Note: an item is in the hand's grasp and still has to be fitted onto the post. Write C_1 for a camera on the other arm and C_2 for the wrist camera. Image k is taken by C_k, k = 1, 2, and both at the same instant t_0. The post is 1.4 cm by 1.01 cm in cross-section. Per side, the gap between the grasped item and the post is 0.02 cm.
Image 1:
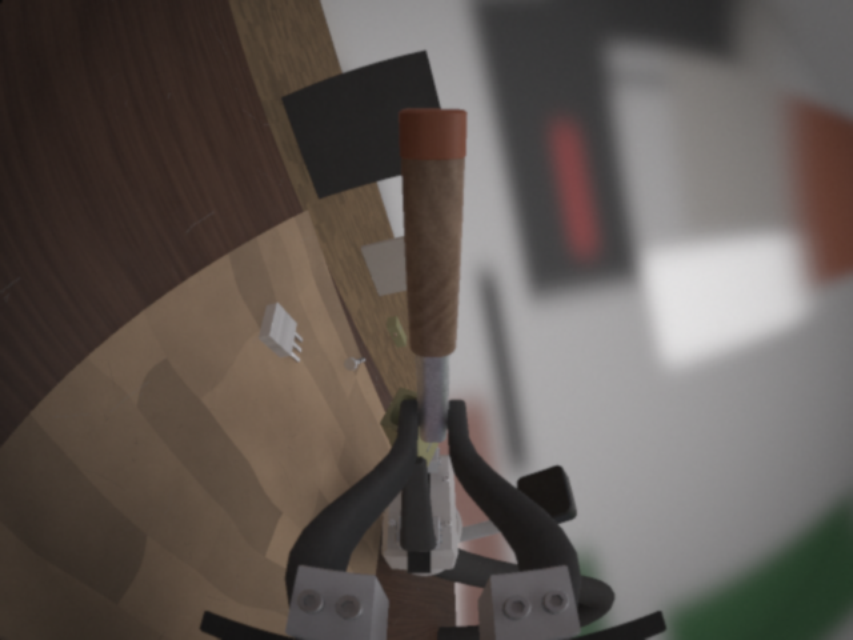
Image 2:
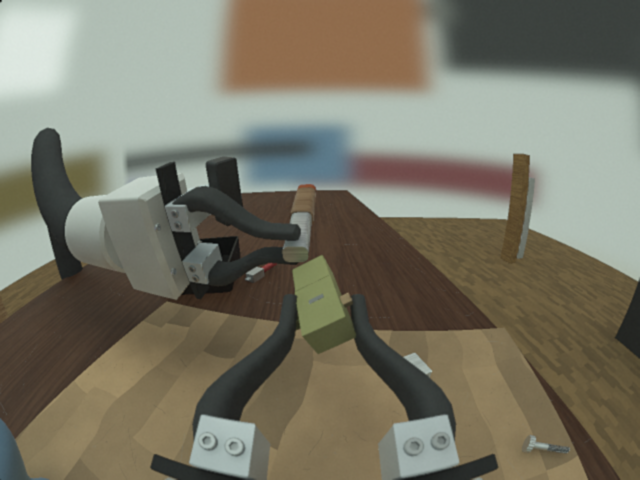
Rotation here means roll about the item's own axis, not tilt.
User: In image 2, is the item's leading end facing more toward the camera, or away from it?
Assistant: away
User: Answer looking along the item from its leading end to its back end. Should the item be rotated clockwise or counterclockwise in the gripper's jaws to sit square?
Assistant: counterclockwise
